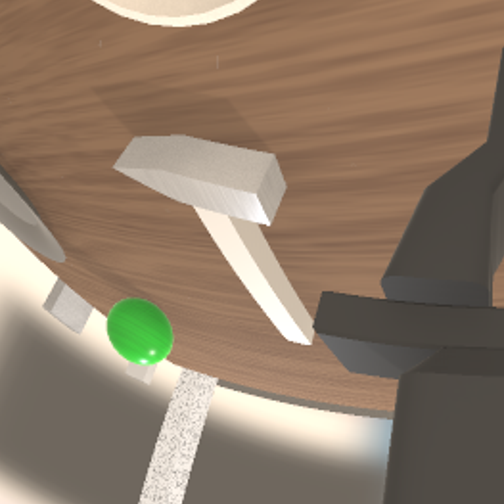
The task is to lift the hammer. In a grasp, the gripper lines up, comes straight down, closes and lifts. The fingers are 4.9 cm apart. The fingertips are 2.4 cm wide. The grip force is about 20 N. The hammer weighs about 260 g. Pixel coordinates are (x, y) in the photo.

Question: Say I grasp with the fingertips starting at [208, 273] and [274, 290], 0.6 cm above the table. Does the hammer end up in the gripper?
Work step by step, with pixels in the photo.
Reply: Way in: a finger hits the hammer at [279, 312].
Answer: No.
